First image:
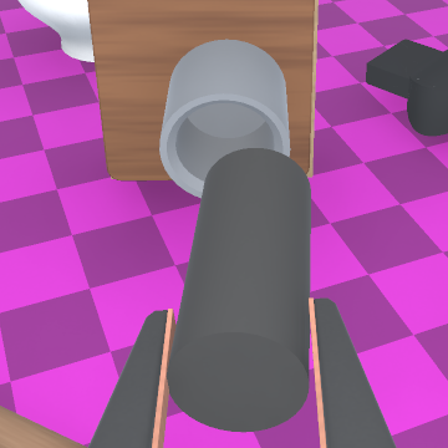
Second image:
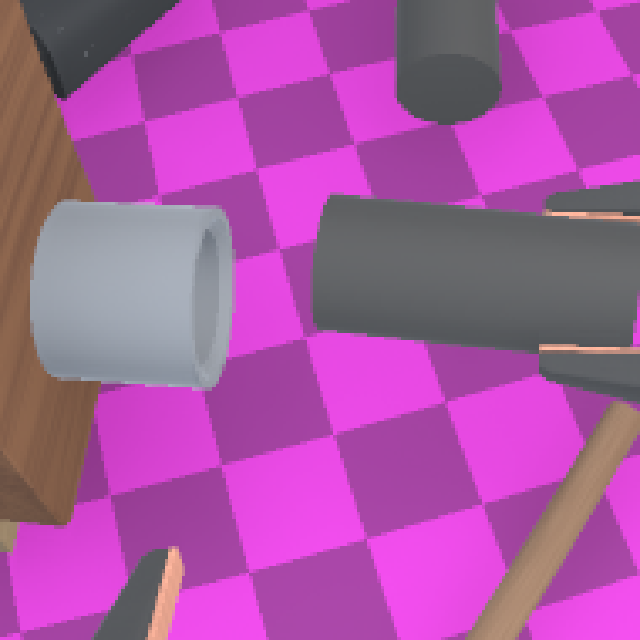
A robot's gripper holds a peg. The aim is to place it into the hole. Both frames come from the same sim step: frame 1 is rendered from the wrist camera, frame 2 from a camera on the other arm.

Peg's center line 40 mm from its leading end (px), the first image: (242, 337)
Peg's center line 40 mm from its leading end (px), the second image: (573, 287)
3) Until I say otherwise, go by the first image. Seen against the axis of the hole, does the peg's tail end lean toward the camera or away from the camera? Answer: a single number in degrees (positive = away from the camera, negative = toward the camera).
0
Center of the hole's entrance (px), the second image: (214, 298)
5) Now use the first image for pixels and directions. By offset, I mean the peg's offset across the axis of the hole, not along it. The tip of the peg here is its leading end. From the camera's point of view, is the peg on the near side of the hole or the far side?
The near side.
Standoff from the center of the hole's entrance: 17.8 mm
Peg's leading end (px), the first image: (257, 192)
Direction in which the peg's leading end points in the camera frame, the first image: [0.04, -0.49, 0.87]
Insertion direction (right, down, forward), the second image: [-1.00, -0.05, 0.00]
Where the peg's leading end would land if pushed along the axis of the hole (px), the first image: (256, 144)
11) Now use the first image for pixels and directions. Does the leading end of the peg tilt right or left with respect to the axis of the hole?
Right
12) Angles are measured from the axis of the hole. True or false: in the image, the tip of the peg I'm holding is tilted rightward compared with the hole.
True
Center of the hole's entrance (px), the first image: (225, 150)
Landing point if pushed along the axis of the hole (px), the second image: (220, 256)
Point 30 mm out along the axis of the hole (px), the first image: (220, 236)
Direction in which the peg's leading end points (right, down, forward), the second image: [-0.99, -0.10, 0.05]
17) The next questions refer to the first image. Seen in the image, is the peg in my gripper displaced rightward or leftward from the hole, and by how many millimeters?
Rightward, 7.1 mm
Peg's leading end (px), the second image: (326, 262)
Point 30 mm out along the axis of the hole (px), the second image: (398, 308)
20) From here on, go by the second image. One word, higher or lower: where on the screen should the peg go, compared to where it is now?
lower
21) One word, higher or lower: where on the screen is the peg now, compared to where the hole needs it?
higher
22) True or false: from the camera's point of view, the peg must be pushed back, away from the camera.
False
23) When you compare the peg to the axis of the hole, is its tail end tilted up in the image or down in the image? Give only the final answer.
Down
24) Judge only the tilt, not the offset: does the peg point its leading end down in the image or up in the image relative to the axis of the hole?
Up
